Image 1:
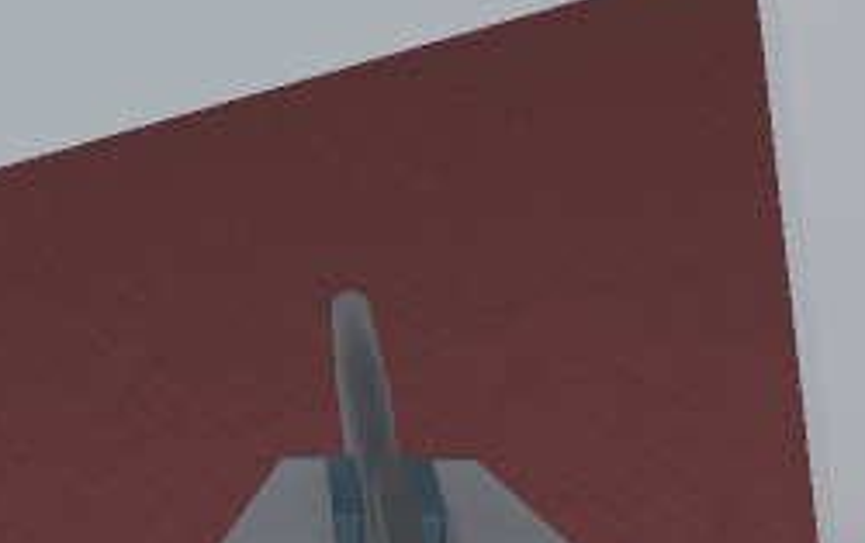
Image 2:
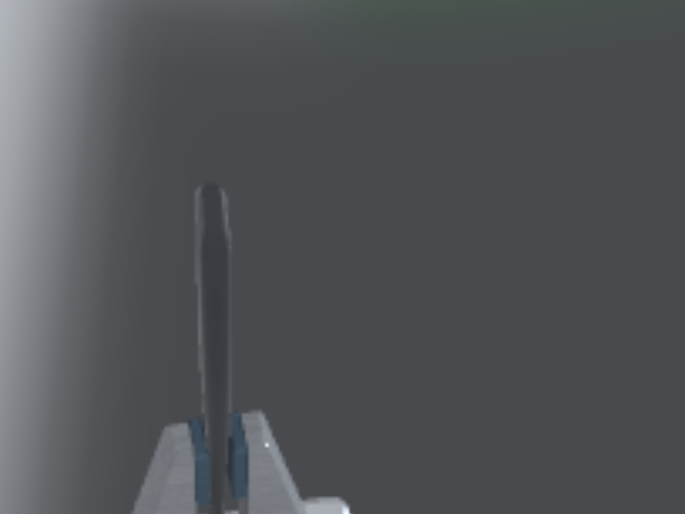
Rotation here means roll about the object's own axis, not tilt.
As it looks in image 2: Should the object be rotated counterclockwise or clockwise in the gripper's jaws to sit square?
counterclockwise
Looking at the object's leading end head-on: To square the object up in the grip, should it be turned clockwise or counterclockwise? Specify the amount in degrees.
counterclockwise, 5 degrees
